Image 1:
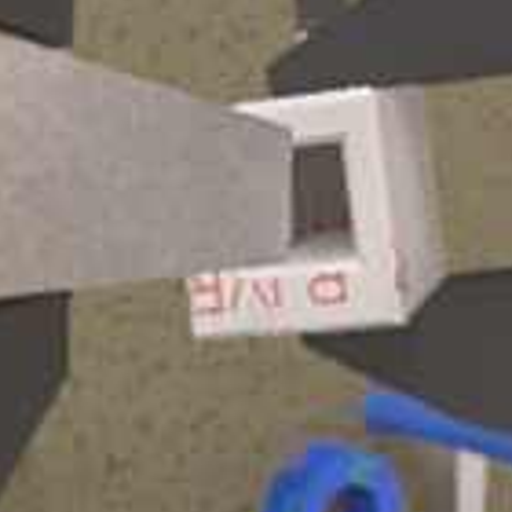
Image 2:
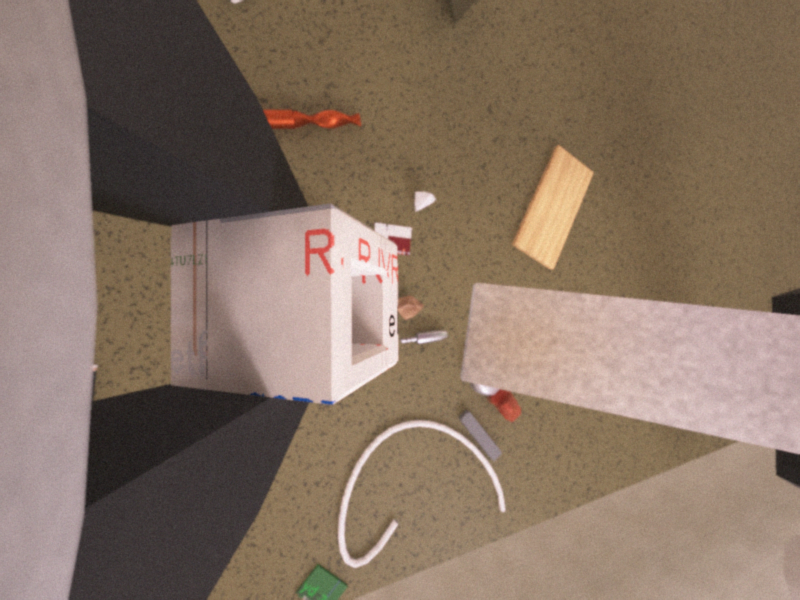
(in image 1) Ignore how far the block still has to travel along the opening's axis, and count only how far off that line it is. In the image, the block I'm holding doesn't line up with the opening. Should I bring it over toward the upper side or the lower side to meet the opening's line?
lower
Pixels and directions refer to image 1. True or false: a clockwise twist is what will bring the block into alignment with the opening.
False
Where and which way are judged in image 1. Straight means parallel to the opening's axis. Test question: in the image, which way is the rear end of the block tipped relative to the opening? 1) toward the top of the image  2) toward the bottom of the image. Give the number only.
1
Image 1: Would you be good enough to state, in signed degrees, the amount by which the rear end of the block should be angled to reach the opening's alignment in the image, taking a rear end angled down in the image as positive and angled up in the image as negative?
+7°
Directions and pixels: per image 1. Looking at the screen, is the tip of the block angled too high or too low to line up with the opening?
Too low
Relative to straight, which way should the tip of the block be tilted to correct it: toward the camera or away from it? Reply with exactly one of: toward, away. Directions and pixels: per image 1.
toward
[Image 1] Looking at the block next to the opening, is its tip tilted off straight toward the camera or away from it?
Its tip is tilted off away from the camera.
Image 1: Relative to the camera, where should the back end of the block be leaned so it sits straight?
Away from the camera
